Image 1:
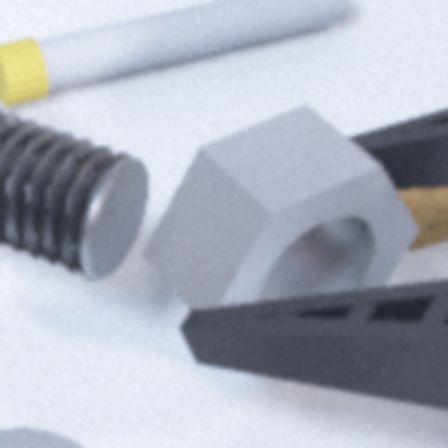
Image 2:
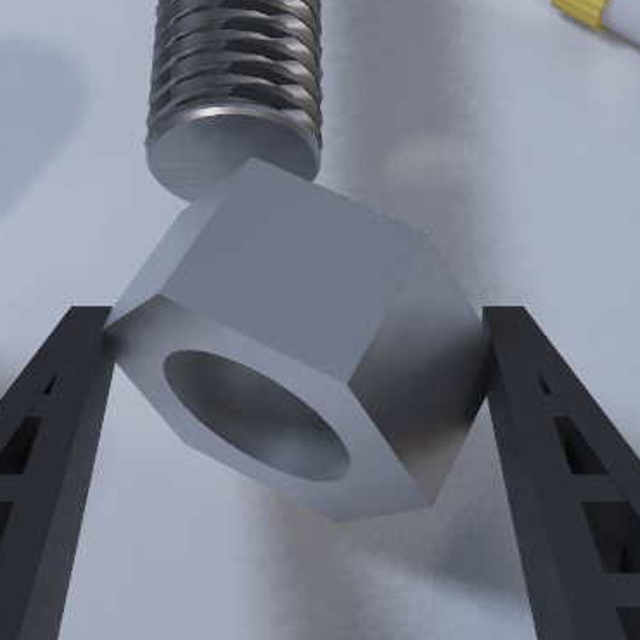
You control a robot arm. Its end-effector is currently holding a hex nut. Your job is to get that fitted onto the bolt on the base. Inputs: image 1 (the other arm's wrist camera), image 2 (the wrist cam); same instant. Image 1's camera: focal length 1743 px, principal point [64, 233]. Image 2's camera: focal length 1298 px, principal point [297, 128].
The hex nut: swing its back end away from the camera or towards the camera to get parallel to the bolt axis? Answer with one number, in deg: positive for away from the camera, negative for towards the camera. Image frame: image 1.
21

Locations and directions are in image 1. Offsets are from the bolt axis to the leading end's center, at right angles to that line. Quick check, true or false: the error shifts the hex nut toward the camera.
False

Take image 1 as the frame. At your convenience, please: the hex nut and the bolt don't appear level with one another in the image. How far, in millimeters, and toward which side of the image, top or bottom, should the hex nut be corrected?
Toward the bottom, 7.9 mm

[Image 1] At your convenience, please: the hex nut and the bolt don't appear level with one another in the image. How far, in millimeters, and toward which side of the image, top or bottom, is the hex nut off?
Toward the top, 7.9 mm
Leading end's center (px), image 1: [245, 208]
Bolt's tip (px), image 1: [120, 220]
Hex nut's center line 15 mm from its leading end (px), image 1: [308, 267]
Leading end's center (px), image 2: [336, 281]
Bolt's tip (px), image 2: [233, 164]
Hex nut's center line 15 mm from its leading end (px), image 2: [265, 400]
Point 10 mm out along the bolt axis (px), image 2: [230, 242]
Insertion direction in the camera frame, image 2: [0.00, -0.79, 0.61]
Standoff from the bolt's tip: 14.9 mm
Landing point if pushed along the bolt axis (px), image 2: [334, 163]
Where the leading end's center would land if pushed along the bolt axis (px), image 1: [156, 177]
